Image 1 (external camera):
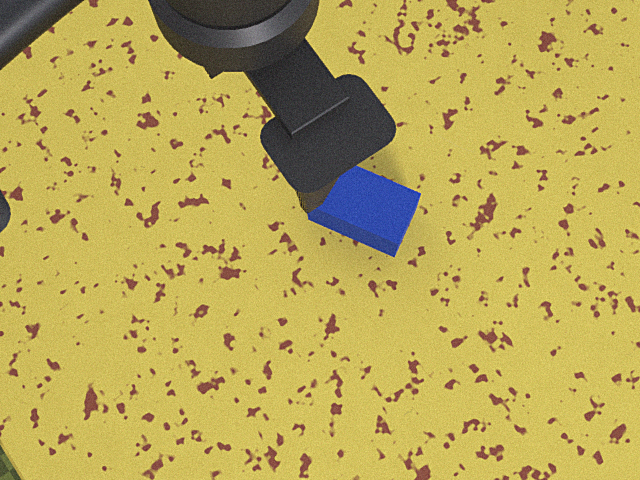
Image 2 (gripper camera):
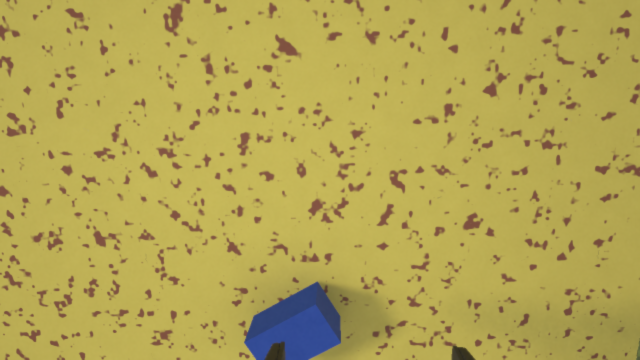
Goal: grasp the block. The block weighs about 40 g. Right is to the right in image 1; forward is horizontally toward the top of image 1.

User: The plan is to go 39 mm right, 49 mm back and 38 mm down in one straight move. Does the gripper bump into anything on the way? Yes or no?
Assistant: No
